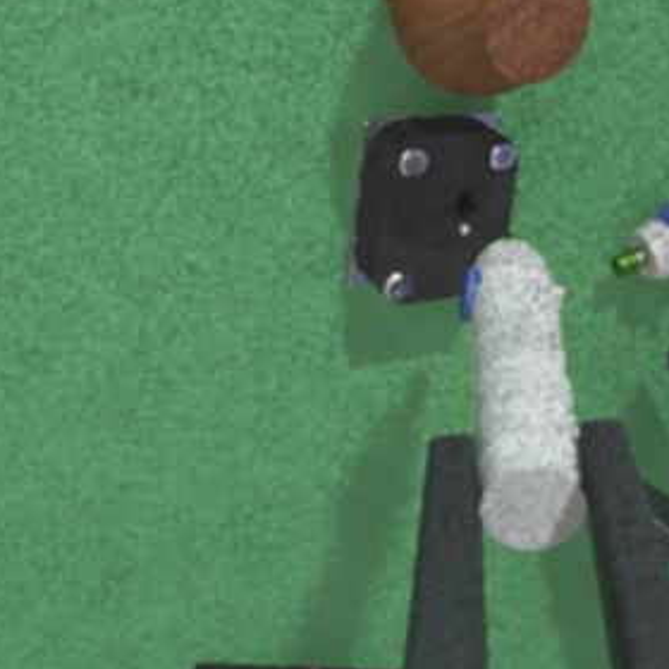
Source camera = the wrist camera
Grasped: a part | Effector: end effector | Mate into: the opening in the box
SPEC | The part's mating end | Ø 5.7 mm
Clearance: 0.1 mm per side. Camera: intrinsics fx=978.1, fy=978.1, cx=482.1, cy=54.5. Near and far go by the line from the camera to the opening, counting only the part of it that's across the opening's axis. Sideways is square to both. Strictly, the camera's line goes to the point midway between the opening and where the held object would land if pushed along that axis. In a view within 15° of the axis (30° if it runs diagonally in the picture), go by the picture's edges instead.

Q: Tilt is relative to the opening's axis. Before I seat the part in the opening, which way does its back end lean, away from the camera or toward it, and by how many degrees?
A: Toward the camera, by 19 degrees.

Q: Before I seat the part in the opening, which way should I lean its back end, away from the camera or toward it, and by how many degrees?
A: Away from the camera, by 19 degrees.

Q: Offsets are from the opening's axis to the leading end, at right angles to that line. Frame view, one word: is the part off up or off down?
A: down

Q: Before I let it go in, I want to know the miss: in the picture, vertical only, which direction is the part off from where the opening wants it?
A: Down

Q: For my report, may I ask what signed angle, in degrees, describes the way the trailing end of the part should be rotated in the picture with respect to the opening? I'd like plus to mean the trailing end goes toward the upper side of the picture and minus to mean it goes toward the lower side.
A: +22°
